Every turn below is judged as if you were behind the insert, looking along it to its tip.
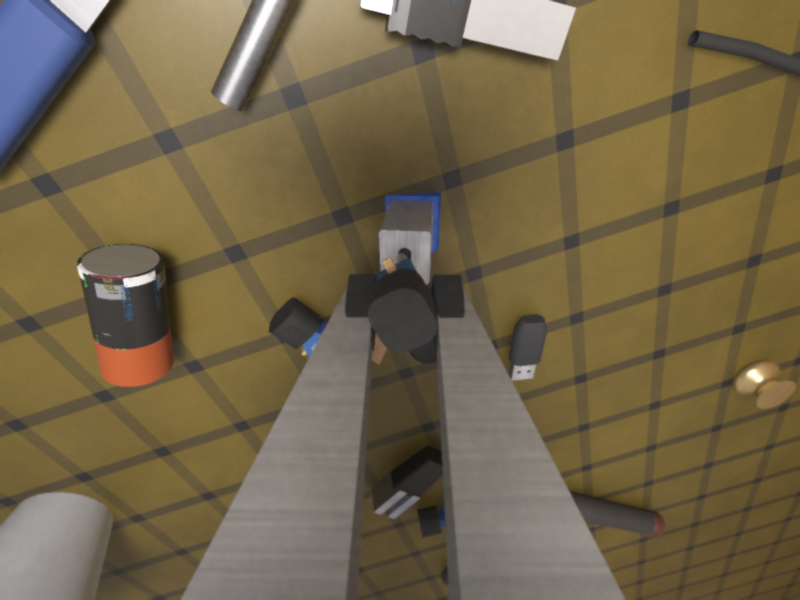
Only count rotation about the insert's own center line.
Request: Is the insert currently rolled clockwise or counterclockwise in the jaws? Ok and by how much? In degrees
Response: Counterclockwise, 28°

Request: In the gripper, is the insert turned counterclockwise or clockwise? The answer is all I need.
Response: Counterclockwise
